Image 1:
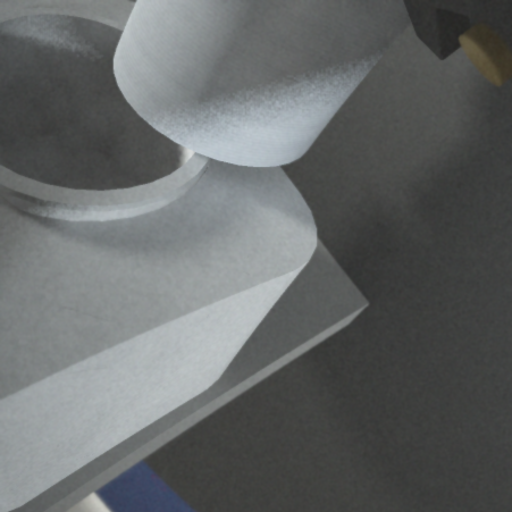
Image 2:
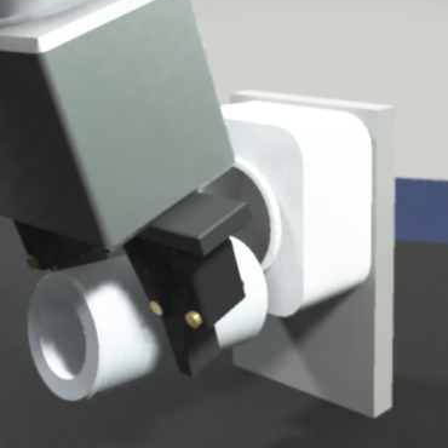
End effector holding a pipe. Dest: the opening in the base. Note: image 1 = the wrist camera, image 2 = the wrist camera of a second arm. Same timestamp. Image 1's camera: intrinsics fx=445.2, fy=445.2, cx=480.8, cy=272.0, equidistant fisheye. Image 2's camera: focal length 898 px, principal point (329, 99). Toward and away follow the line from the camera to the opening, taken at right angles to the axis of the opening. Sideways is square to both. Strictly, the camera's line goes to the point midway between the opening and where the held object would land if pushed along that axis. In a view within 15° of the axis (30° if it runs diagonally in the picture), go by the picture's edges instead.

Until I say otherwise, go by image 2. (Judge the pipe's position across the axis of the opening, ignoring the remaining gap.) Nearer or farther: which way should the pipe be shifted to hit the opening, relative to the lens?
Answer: Nearer

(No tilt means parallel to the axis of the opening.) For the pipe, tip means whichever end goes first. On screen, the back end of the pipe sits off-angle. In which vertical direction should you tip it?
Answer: Down

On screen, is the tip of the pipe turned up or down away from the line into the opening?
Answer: down

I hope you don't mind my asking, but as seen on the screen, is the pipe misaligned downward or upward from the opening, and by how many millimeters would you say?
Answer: Downward, 22.4 mm

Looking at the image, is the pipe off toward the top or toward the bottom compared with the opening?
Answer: It's off toward the bottom of the image.

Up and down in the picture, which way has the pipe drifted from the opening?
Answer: Down
